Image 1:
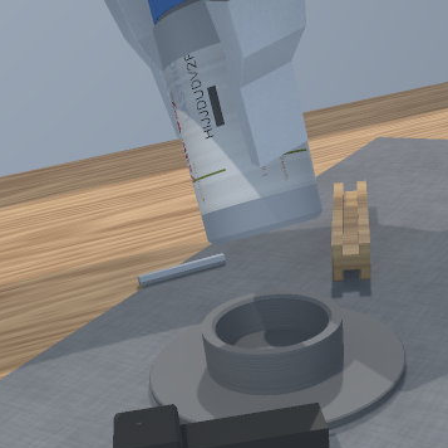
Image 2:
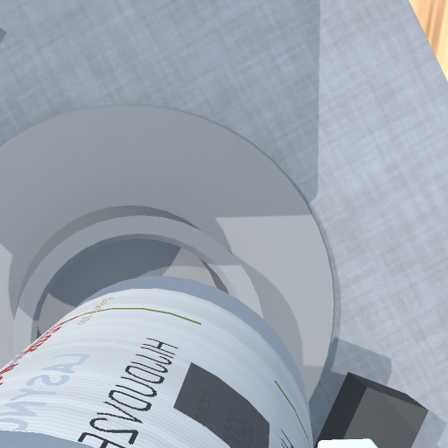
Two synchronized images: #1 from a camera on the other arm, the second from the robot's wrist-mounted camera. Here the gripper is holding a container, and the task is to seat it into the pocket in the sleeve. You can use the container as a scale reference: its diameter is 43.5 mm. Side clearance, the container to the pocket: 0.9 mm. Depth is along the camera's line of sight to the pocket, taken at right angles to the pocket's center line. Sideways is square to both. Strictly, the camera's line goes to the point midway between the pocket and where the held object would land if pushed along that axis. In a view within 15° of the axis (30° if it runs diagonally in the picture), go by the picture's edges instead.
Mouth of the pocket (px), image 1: (271, 319)
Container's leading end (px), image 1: (266, 231)
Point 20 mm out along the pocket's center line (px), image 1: (266, 271)
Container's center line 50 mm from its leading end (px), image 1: (231, 86)
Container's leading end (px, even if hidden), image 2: (168, 402)
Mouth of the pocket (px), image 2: (138, 340)
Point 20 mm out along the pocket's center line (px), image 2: (154, 375)
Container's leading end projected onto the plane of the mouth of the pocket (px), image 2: (138, 333)
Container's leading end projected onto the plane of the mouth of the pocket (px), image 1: (274, 318)

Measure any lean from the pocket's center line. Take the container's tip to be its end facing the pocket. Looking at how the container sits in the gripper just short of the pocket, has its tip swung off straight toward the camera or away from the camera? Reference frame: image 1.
Its tip has swung 19° toward the camera.

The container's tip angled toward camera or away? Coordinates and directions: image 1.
toward

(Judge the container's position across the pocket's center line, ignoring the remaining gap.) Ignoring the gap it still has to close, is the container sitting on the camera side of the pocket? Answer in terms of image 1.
No

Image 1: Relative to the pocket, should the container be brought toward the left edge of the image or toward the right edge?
It should be brought toward the left edge.

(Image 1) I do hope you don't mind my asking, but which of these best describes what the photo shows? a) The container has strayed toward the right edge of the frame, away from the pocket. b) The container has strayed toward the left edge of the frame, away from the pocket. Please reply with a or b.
a

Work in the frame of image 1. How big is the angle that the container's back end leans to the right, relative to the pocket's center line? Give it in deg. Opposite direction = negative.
-8

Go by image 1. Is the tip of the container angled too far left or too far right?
Too far right
